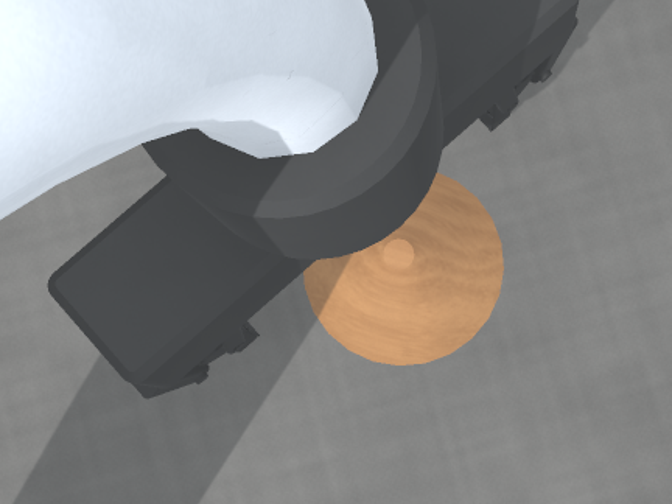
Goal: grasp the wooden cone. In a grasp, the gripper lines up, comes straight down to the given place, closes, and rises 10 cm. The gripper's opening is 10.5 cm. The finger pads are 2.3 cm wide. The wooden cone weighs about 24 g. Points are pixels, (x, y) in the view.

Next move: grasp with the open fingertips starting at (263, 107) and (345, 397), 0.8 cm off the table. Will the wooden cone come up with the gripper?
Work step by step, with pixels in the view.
Way in: clear.
The fingers overlap it by 0.5 cm from their tips.
They only catch its edge, so the first finger pushes it aside.
Answer: No.
